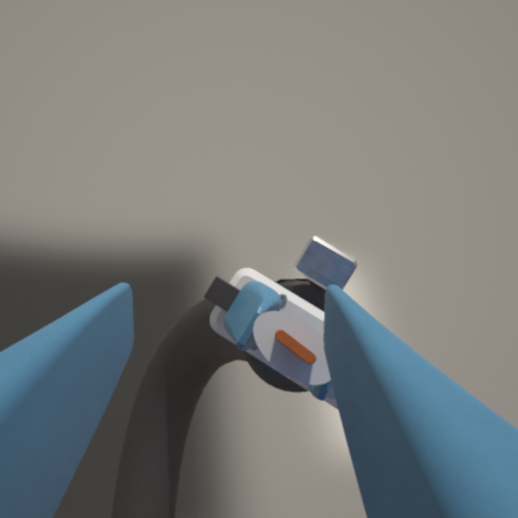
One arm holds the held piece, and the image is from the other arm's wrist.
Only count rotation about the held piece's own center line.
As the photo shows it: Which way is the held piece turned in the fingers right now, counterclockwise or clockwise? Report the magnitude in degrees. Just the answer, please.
6° clockwise
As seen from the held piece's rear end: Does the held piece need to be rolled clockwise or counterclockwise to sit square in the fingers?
clockwise
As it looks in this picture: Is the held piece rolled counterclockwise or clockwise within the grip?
clockwise
